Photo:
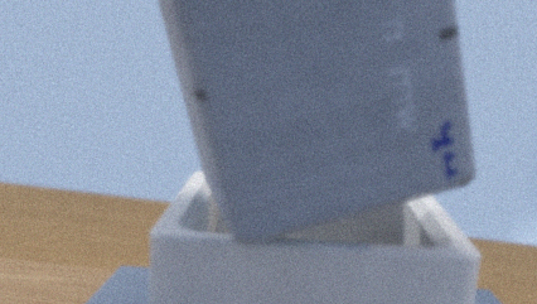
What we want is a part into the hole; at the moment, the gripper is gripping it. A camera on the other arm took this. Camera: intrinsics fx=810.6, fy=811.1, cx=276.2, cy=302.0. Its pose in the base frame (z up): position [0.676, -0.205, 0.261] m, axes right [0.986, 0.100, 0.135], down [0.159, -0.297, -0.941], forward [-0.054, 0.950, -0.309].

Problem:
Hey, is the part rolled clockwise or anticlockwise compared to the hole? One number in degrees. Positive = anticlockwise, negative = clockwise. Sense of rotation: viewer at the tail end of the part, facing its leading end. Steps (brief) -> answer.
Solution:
Across its leading end, its midline runs from (224, 208) to (420, 155)
Matched to the hole, that would run from (224, 202) to (426, 160)
So it's rolled about 12° anticlockwise
Answer: 12
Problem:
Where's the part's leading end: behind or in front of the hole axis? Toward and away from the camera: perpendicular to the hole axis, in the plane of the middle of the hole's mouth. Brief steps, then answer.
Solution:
Leading end at (323, 181), hole at (312, 204)
Gap along the axis ≈ 4.0 mm
Pushed straight in, it lands at (321, 215)
Its miss has a component of 10.3 px toward the viewer
Scale that way ≈ 1.72 px/mm
Offset = 10.3 / 1.72 = 6.0 mm
Answer: in front
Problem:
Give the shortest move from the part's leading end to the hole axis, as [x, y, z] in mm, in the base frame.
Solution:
[-1.4, 5.9, 0.0]
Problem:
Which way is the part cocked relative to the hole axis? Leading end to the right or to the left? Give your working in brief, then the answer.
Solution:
Leading end at (323, 181)
10 mm back along its center line: (306, 94)
If it were straight, that would be at (330, 91)
The difference has a component of 24.4 px to the left
At about 9.12 px/mm, that's 24.4 / 9.12 = 2.7 mm
Its tail end leans asin(2.7 / 10) = 16° that way, so its leading end points to the right
Answer: right
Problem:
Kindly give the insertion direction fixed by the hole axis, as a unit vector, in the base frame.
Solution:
[0.07, 0.01, -1.00]
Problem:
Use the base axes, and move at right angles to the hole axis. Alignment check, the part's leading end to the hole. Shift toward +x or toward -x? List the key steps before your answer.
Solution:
Move to the right ≈ -1.1 mm, along [1.00, 0.04, 0.07]
Move away from the viewer ≈ 6.0 mm, along [-0.04, 1.00, 0.01]
x: -1.1 × 1.0 + 6.0 × -0.04 = -1.3 mm
Answer: -x
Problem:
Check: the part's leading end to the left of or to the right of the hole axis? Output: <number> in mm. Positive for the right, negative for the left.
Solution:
1.1
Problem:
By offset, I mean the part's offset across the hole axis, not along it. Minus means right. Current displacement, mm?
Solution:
-1.1 mm
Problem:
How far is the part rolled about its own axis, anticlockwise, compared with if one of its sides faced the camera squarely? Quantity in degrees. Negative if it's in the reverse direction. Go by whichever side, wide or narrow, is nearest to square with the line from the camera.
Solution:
11
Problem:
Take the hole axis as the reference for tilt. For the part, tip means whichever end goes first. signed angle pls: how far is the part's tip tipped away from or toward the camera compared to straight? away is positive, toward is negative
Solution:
+6°
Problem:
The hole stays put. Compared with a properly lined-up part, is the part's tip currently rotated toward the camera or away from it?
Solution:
The tip is rotated 6° away from the camera.
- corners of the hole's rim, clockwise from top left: (216, 175), (404, 187), (444, 245), (185, 228)
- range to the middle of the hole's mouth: 10.0 cm
